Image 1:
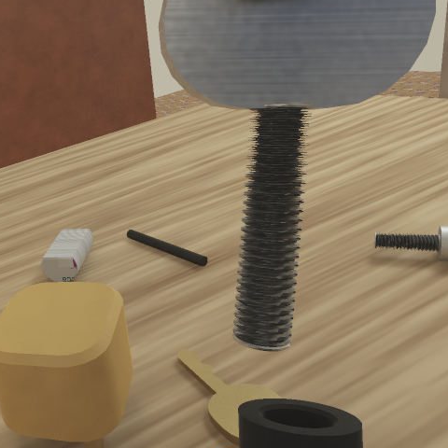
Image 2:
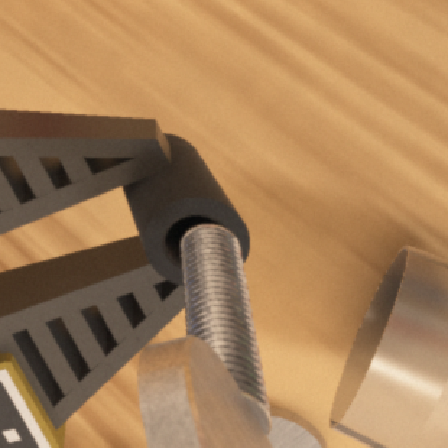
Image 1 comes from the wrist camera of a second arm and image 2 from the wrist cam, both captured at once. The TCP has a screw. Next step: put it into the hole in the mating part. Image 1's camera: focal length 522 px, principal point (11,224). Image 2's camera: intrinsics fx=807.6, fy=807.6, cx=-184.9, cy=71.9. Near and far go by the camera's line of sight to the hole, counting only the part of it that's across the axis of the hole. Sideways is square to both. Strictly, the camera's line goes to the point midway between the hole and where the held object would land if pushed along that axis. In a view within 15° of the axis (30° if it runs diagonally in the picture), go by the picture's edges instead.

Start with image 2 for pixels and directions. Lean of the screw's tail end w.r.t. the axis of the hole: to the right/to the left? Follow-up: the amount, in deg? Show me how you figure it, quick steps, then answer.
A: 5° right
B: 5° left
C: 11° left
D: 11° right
Tip at (209,246)
20 mm back along its center line: (225,373)
If it were straight, that would be at (265,352)
The difference has a component of 45.7 px to the left
At about 12.34 px/mm, that's 45.7 / 12.34 = 3.7 mm
Its tail end leans asin(3.7 / 20) = 11° that way, so its tip points to the right
Answer: C
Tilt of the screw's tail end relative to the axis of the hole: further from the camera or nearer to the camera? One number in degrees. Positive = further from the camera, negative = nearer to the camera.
3
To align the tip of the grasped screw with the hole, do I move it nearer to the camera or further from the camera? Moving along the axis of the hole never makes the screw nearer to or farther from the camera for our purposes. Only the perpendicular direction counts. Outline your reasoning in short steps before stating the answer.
Image 2: tip at (209,246), hole at (196,243)
Image 1: tip at (260,341), hole at (297,415)
Let g be the gap along the axis, d the offset away from image 2's camera, and s the offset to the right in image 2
s ≈ 1.1 mm
In image 2 it looks 0.8 mm out along the axis: 0.46 g + 0.89 d - 0.01 s = 0.8
In image 1 it looks 7.3 mm out along the axis: 0.95 g + 0.1 d + 0.28 s = 7.3
Solving: g = 7.7 mm, d = -3.1 mm
Answer: Further
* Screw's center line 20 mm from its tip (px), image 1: (276,158)
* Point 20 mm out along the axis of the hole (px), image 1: (290,228)
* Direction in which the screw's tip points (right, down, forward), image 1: [0.00, 0.99, 0.17]
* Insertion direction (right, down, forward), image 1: [0.02, 1.00, -0.02]
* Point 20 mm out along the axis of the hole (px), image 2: (242,337)
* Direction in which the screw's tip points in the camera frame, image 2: [0.35, -0.37, 0.86]
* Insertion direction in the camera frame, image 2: [0.22, -0.24, 0.94]
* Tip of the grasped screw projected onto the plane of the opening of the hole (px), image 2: (194,217)
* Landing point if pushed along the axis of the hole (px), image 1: (263,410)
